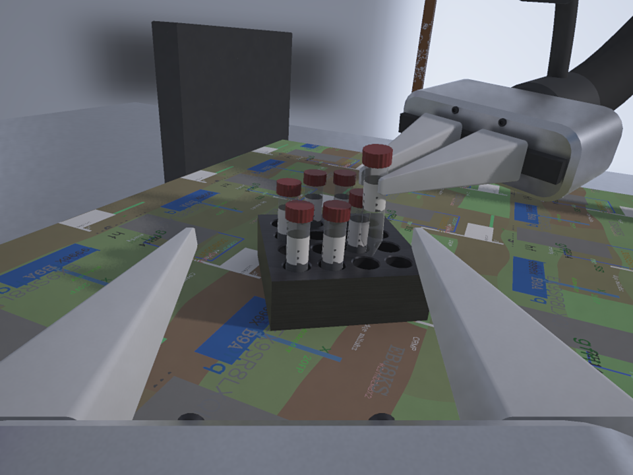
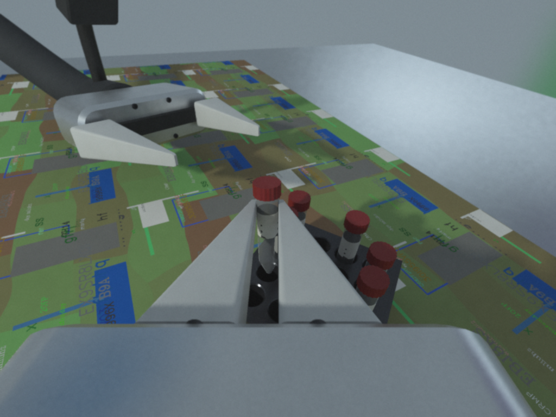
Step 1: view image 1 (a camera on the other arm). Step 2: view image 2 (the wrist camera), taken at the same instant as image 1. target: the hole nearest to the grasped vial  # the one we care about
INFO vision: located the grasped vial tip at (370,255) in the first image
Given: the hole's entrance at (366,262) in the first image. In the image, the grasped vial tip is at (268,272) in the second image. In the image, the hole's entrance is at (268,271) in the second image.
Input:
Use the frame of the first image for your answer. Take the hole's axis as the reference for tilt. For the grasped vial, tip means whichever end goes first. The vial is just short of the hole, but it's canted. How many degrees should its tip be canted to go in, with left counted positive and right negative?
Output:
+3°

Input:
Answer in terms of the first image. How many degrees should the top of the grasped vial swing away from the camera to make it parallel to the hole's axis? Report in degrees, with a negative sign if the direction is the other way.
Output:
8

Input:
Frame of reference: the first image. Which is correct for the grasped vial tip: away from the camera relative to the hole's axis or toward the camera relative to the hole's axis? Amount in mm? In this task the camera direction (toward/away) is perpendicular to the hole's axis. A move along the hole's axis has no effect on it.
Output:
away, 3 mm
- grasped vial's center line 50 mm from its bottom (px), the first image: (375,178)
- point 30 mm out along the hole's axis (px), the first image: (371,216)
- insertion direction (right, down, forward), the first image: [-0.07, 0.91, 0.42]
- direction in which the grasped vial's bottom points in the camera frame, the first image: [0.01, 0.84, 0.54]
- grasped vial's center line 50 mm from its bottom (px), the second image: (267,208)
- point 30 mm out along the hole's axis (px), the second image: (270,241)
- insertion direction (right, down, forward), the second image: [-0.06, 0.77, 0.64]
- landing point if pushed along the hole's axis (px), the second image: (268,275)
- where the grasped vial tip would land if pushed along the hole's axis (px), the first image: (369,261)

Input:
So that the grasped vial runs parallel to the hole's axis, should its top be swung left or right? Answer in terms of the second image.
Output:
right

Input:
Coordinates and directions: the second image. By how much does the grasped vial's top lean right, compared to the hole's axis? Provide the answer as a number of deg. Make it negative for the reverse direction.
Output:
-3

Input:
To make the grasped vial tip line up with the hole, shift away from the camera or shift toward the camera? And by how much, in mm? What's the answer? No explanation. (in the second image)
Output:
away, 4 mm
